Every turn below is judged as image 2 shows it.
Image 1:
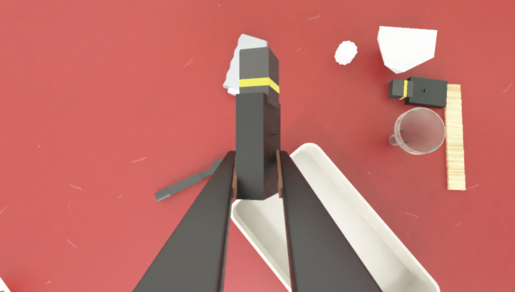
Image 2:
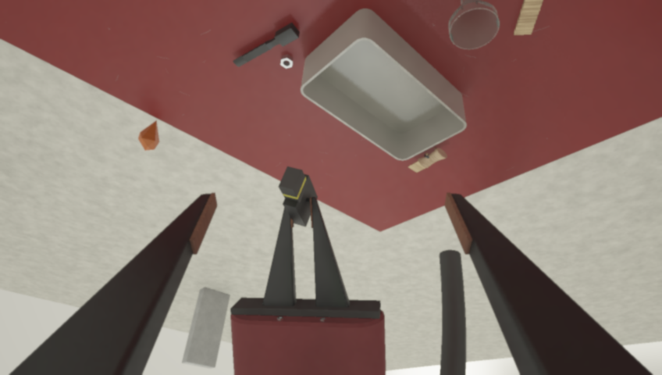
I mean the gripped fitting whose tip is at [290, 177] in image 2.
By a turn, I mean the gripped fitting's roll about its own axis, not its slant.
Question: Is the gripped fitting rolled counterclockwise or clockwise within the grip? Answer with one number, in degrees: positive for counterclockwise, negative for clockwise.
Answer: -17
